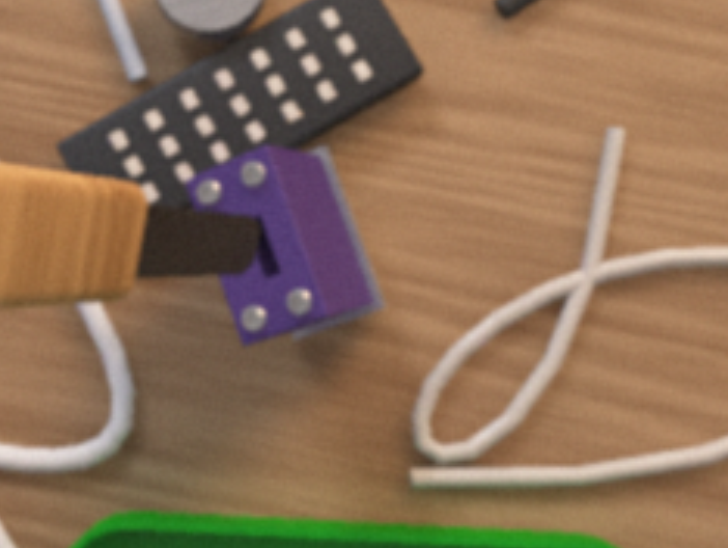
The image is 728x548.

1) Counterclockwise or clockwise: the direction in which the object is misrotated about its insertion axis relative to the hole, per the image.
clockwise

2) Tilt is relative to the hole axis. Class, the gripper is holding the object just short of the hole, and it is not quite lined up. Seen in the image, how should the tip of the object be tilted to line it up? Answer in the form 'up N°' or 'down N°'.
up 2°

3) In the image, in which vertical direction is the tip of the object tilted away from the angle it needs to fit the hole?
Down

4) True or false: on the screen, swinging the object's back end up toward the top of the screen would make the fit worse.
True

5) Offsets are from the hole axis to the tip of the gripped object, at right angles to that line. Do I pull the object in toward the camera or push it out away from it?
Push it out away from the camera, 7 mm.

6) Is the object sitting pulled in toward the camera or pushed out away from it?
Pulled in toward the camera, 7 mm.
